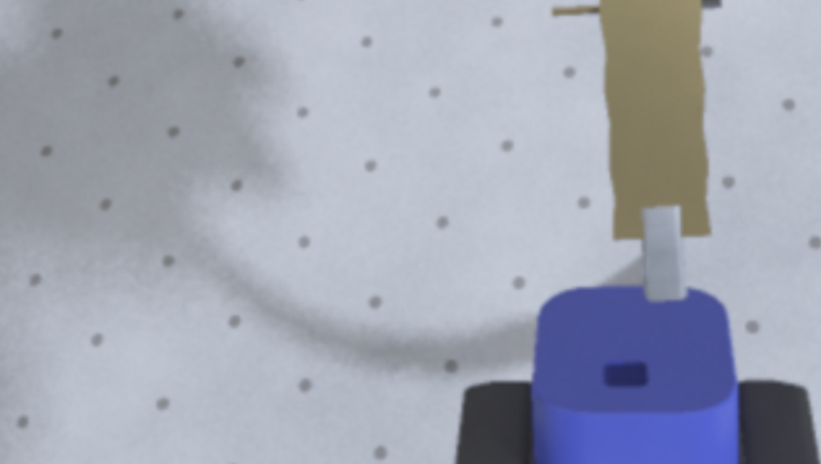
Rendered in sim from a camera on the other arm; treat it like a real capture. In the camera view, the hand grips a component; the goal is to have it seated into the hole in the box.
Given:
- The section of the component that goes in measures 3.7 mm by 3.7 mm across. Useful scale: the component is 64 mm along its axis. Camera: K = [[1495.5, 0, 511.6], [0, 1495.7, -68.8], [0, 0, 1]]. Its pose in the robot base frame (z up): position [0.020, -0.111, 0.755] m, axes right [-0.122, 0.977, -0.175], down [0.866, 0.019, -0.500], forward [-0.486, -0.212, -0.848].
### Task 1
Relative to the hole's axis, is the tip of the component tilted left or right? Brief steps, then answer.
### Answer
Tip at (664, 290)
20 mm back along its center line: (653, 80)
If it were straight, that would be at (661, 82)
The difference has a component of 7.6 px left
At about 11.75 px/mm, that's 7.6 / 11.75 = 0.6 mm
Its back end leans asin(0.6 / 20) = 2° that way, so its tip points right
Answer: right
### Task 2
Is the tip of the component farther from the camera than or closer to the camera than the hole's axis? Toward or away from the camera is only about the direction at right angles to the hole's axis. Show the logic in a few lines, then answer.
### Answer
Tip at (664, 290), hole at (625, 374)
Gap along the axis ≈ 10.7 mm
Pushed straight in, it lands at (666, 394)
Its miss has a component of 20.6 px closer to the camera
Scale that way ≈ 6.27 px/mm
Offset = 20.6 / 6.27 = 3.3 mm
Answer: closer
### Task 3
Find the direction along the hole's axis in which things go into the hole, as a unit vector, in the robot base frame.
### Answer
[0.68, 0.00, -0.73]
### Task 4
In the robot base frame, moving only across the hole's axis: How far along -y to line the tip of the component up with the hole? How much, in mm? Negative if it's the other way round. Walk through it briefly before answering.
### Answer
Move right ≈ -3.7 mm, along [-0.10, 0.99, -0.09]
Move farther from the camera ≈ 3.3 mm, along [-0.72, -0.14, -0.68]
y: -3.7 × 0.99 + 3.3 × -0.14 = -4.1 mm
Answer: 4.1
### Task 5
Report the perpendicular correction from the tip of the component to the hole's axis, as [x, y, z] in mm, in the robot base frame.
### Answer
[-2.0, -4.2, -1.9]
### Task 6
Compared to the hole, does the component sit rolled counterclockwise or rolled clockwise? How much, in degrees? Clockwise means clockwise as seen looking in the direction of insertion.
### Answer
1° counterclockwise
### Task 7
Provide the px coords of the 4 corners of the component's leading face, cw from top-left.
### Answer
(643, 281), (684, 279), (687, 299), (644, 301)
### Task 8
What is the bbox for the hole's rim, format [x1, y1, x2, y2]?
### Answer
[602, 361, 648, 387]
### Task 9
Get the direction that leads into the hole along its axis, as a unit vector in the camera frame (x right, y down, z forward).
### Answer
[0.04, 0.96, 0.29]
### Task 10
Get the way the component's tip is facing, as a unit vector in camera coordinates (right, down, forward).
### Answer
[0.07, 0.96, 0.26]
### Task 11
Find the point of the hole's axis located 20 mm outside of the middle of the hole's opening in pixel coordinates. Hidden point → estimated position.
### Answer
(620, 179)
